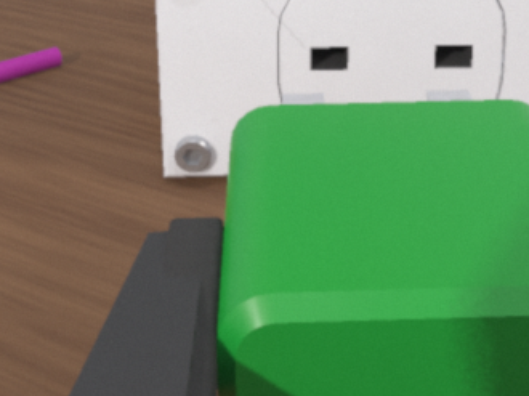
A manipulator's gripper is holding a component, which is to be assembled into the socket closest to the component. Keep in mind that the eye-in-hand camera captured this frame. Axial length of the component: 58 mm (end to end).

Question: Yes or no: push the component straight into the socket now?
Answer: No. Move the component 4.8 mm right and 3.5 mm away from the camera. Then slide it straight in.

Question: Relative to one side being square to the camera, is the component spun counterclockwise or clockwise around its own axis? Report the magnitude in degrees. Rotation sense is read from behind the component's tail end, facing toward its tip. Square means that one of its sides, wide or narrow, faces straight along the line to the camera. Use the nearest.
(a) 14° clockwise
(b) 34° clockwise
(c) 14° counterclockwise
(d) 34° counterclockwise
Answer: a
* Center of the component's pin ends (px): (374, 102)
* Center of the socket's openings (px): (391, 57)
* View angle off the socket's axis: 24°
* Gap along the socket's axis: 22.2 mm
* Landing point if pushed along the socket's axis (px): (360, 47)
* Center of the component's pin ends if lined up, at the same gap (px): (410, 113)
